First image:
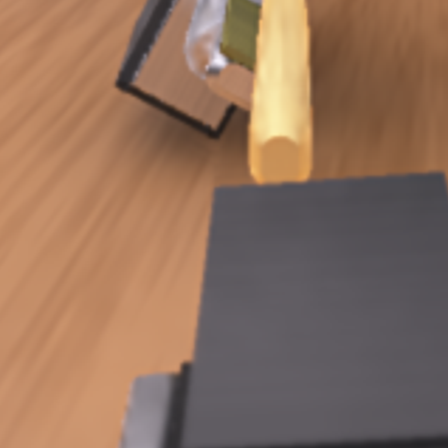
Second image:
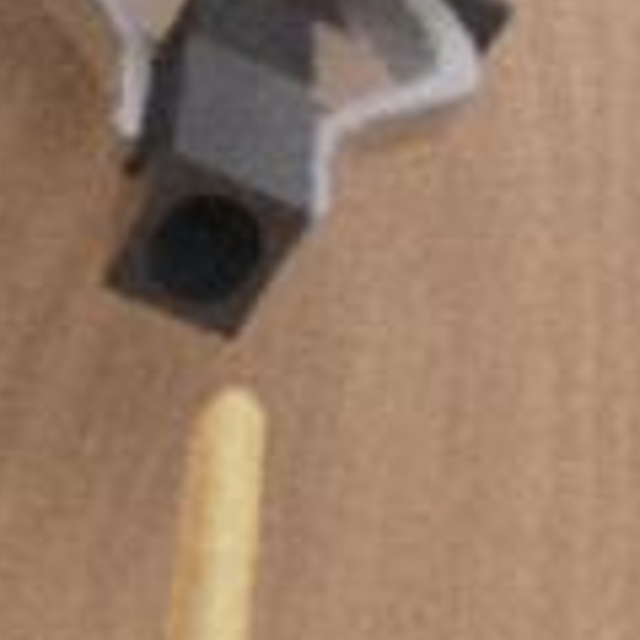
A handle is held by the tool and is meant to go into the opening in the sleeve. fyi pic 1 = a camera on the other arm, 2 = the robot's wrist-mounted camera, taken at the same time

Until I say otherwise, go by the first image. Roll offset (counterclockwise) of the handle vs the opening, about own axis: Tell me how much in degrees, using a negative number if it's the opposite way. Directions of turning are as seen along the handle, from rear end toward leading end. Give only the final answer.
3

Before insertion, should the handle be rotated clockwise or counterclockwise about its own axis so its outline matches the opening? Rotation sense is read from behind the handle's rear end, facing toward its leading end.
Clockwise

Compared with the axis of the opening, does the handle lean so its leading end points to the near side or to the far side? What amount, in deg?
3° to the near side

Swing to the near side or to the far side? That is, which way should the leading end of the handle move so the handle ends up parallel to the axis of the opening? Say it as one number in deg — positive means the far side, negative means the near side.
3

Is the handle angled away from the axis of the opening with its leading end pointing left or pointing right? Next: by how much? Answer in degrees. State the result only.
0°

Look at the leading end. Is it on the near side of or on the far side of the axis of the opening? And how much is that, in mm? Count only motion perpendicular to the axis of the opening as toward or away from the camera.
0.1 mm to the far side

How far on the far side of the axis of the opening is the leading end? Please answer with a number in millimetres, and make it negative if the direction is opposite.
0.1
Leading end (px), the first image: [280, 162]
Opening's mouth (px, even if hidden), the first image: [336, 300]
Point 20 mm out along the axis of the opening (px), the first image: [329, 198]
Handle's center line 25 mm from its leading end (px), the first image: [282, 90]
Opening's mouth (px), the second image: [204, 250]
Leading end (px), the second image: [230, 407]
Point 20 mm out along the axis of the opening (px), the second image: [194, 341]
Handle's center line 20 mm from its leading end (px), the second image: [217, 535]
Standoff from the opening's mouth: 29.6 mm
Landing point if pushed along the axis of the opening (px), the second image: [240, 265]
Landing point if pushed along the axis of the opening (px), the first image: [277, 302]
